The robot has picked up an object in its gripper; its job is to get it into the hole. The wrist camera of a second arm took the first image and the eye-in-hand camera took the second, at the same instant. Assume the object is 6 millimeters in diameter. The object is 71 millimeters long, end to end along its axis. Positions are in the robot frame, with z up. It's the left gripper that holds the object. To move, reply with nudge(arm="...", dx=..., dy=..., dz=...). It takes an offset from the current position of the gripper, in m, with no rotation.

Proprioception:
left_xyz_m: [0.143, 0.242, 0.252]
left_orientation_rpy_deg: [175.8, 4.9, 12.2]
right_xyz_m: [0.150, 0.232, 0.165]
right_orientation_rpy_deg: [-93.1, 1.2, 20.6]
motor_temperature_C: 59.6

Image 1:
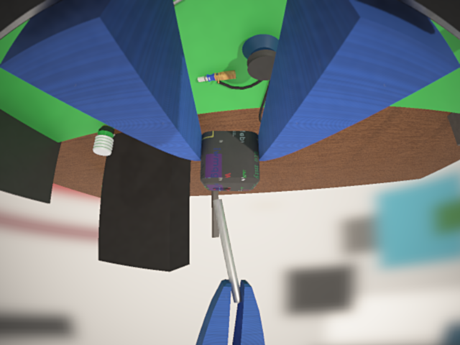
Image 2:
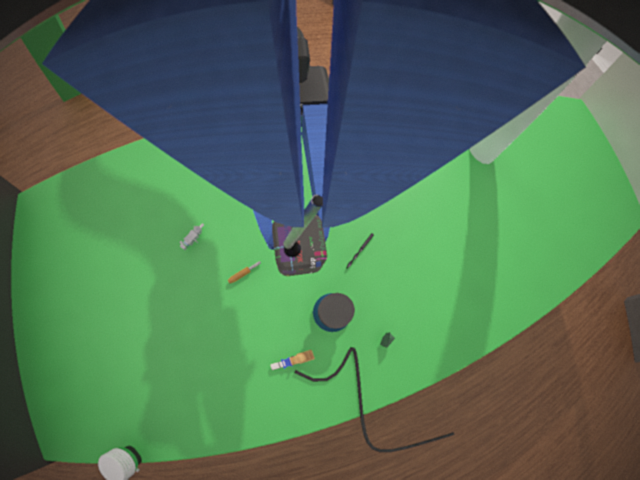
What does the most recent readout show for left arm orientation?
[175.8, 4.9, 12.2]
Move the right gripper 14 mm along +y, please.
nudge(arm="right", dx=0.000, dy=0.014, dz=0.000)
